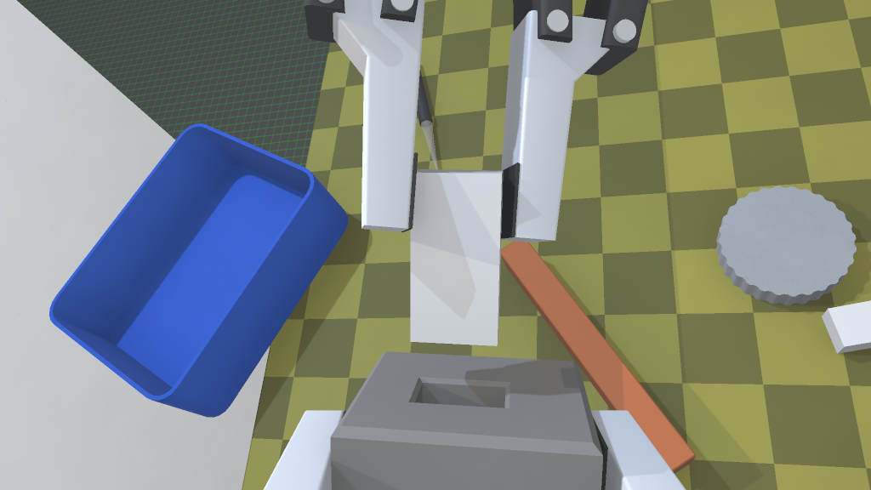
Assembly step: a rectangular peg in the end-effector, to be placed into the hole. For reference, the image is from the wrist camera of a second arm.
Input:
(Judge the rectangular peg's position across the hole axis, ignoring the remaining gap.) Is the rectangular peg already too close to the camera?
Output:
No
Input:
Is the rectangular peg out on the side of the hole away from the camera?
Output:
Yes
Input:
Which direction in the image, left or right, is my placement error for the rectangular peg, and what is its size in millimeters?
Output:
Left, 1.4 mm
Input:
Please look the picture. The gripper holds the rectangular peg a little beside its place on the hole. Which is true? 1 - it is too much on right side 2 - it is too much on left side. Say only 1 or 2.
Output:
2
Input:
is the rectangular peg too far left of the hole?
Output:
yes
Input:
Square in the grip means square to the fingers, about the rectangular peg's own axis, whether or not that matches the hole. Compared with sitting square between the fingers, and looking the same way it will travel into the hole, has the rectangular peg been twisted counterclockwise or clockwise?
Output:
clockwise
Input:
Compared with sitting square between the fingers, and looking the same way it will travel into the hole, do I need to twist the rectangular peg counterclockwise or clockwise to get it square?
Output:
counterclockwise
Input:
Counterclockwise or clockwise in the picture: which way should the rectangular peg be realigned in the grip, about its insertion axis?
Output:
counterclockwise
